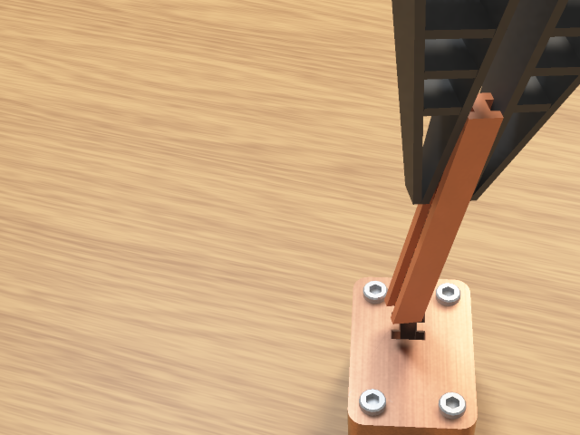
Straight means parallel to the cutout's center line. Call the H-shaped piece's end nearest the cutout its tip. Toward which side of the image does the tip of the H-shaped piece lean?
Left
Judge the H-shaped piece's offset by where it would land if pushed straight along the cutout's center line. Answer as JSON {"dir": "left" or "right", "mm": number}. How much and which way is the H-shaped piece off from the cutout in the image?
{"dir": "left", "mm": 1.5}
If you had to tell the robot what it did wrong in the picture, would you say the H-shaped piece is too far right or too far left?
I'd say it's too far left.
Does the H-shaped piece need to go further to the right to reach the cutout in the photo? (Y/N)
Y
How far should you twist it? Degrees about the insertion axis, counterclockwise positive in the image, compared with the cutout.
-17
